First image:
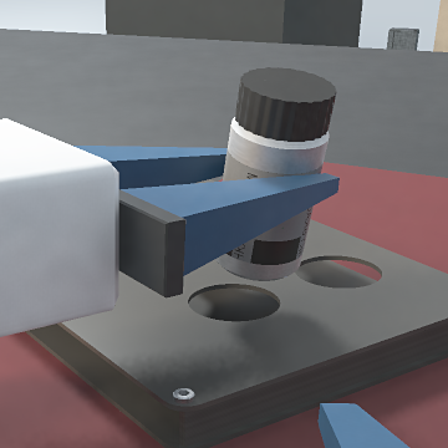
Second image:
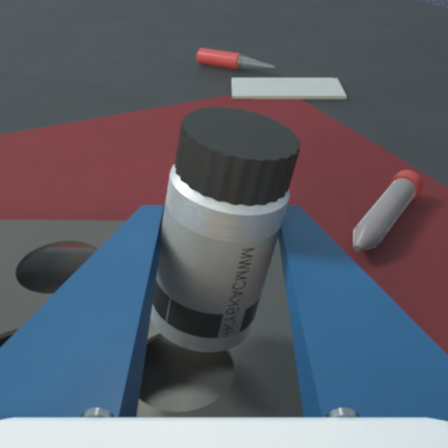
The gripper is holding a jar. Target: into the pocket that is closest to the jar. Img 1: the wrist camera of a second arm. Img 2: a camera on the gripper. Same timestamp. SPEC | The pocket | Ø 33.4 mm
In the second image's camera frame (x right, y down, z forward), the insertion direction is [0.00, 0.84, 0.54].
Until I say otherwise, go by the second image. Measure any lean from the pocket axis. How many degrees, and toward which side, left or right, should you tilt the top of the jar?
10 degrees, left
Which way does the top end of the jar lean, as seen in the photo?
Right
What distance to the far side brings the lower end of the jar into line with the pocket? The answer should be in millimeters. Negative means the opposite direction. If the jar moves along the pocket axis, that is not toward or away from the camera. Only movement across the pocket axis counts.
-3.3
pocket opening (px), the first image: [234, 301]
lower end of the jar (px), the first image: [255, 260]
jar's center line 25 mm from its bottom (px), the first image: [267, 194]
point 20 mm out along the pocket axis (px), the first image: [236, 249]
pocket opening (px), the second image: [180, 367]
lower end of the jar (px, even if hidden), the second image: [200, 318]
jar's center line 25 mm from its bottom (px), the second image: [215, 251]
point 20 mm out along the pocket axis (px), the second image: [178, 319]
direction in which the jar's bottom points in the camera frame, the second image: [-0.18, 0.83, 0.53]
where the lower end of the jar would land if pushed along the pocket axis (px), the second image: [201, 357]
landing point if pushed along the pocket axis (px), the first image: [253, 305]
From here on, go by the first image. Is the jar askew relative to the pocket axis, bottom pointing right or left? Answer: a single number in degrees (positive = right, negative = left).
-7
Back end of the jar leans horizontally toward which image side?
Right
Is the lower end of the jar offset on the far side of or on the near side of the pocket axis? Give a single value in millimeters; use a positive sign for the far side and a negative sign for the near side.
-2.4
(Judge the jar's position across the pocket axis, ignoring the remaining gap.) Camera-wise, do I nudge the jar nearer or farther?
farther
